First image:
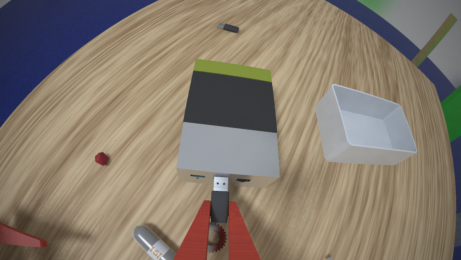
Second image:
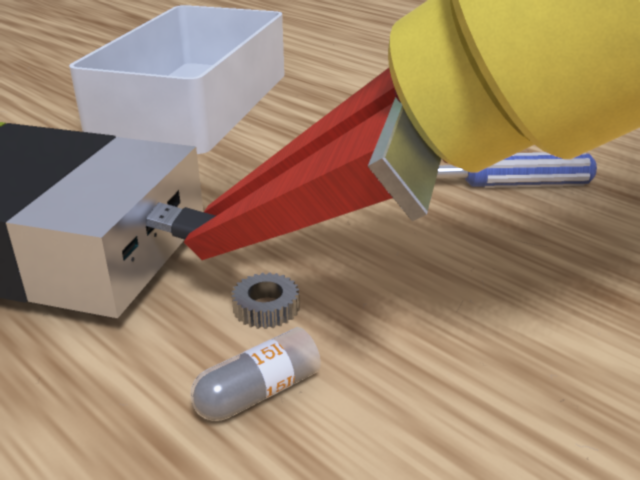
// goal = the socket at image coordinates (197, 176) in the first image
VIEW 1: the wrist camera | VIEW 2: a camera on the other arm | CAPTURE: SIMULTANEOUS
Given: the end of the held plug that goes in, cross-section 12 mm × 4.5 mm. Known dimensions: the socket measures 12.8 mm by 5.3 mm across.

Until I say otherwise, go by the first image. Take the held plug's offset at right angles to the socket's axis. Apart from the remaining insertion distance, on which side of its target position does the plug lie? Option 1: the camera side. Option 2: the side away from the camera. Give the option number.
1

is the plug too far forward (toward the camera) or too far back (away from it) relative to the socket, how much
too far forward, 4.3 mm

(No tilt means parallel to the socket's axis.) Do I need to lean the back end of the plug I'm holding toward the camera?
Yes.

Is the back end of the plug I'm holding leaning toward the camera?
No.

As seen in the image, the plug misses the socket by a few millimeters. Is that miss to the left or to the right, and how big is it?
To the right, 20.0 mm

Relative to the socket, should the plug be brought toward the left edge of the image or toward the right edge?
It should be brought toward the left edge.

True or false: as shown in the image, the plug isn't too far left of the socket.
True
